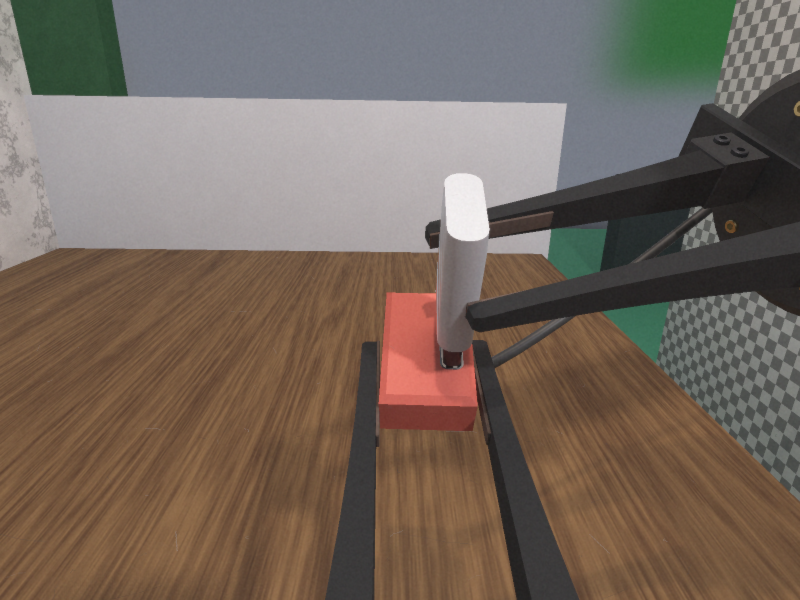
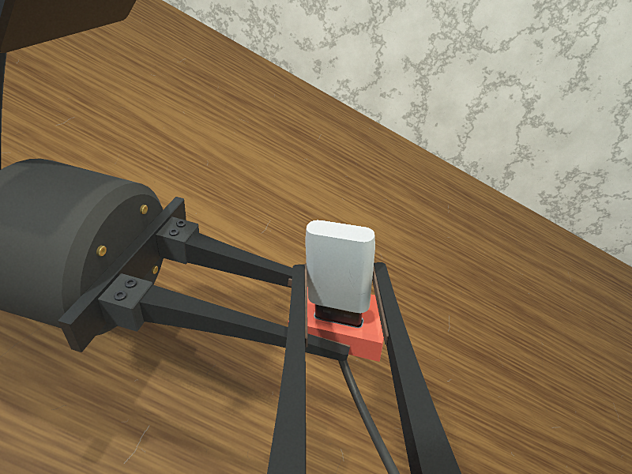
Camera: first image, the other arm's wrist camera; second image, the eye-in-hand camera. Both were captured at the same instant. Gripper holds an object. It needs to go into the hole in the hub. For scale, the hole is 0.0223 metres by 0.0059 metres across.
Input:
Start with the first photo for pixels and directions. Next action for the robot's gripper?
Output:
It's lined up and straight, so push it straight in.
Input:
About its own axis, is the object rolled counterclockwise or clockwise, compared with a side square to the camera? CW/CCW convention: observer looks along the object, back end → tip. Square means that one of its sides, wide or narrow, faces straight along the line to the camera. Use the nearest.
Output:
Counterclockwise
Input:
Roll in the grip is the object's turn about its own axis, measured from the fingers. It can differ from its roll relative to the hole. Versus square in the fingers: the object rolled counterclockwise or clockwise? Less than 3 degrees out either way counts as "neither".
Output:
Clockwise
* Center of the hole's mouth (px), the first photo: x=450, y=339
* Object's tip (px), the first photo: x=450, y=337
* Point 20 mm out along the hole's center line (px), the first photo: x=455, y=294
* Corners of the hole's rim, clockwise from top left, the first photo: x=440, y=312, x=458, y=312, x=461, y=368, x=442, y=367
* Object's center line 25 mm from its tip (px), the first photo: x=457, y=280
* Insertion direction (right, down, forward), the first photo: [0.00, 0.69, 0.72]
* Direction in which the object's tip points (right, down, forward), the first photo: [0.00, 0.69, 0.73]
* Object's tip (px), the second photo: x=338, y=316
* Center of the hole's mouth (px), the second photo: x=338, y=318
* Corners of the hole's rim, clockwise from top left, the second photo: x=317, y=308, x=363, y=318, x=360, y=328, x=313, y=317
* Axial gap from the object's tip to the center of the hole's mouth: 0.8 mm
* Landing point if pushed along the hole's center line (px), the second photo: x=338, y=317
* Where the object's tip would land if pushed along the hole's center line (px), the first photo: x=450, y=339
